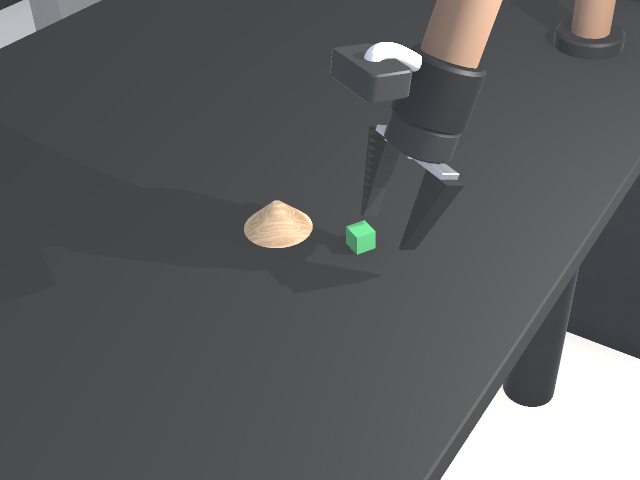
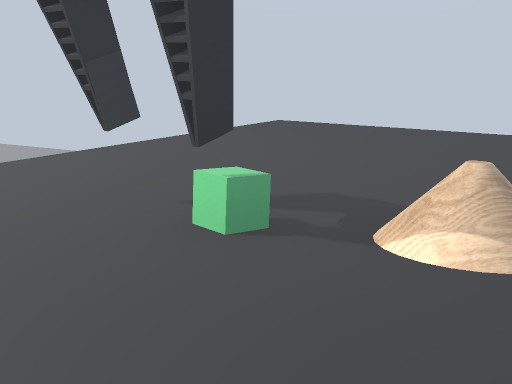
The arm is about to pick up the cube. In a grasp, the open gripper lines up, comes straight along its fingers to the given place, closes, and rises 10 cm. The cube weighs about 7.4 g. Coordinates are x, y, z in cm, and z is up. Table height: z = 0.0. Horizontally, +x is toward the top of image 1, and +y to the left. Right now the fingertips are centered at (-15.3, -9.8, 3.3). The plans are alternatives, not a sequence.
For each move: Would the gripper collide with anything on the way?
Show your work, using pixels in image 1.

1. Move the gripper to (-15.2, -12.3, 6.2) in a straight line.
Path of the gripper's tip: (387, 231) to (416, 204)
Height above the table: 3.3 cm to 6.2 cm
Nothing is in the way.
Answer: No.

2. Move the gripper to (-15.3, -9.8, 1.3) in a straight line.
Path of the gripper's tip: (387, 231) to (387, 248)
Height above the table: 3.3 cm to 1.3 cm
After 1.3 cm, a finger hits the cube at (369, 224).
Answer: Yes.

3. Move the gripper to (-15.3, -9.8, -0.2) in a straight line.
Path of the gripper's tip: (387, 231) to (386, 261)
Height above the table: 3.3 cm to -0.2 cm
After 1.3 cm, a finger hits the cube at (368, 225).
Answer: Yes.

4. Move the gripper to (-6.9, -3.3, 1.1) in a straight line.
Path of the gripper's tip: (387, 231) to (316, 200)
Height above the table: 3.3 cm to 1.1 cm
After 5.1 cm, a finger hits the cube at (375, 231).
Answer: Yes.
